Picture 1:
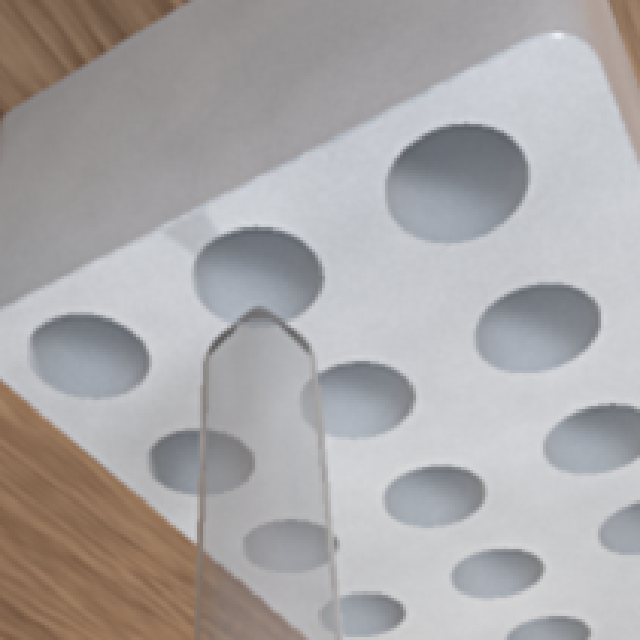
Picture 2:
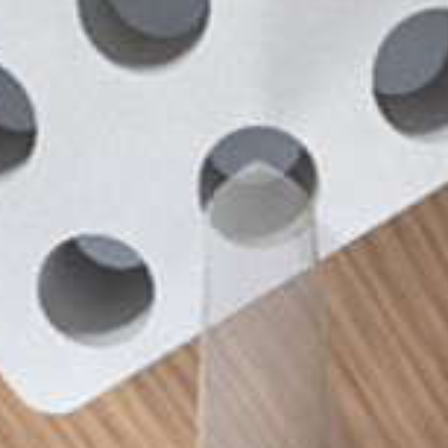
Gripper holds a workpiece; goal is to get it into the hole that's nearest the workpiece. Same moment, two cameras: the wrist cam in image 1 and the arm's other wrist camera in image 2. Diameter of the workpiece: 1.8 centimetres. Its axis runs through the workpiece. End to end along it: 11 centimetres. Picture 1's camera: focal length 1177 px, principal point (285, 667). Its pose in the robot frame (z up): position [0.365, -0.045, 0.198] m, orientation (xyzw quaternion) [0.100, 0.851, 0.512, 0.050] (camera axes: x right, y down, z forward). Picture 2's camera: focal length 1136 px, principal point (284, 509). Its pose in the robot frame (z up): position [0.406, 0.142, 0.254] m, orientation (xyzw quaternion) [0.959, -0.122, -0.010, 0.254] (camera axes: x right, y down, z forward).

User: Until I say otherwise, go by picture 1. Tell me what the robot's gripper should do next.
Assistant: Swing the workpiece's back end 16° farther from the camera, pivoting on its tip. Move the workpiece 4.0 mm closer to the camera. Then guide it straight in.
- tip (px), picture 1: (258, 319)
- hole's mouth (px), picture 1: (257, 279)
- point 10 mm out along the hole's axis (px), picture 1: (258, 324)
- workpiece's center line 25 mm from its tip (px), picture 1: (261, 403)
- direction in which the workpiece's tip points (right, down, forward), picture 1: [-0.03, -0.72, 0.70]
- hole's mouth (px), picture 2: (259, 189)
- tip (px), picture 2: (258, 172)
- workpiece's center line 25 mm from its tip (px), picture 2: (261, 253)
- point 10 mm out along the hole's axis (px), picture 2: (260, 203)
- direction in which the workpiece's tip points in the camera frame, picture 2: [-0.03, -0.72, 0.70]
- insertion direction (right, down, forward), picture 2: [-0.04, -0.49, 0.87]
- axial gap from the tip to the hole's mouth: 4.8 mm
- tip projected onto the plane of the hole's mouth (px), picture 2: (258, 165)
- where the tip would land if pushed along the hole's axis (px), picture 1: (258, 297)
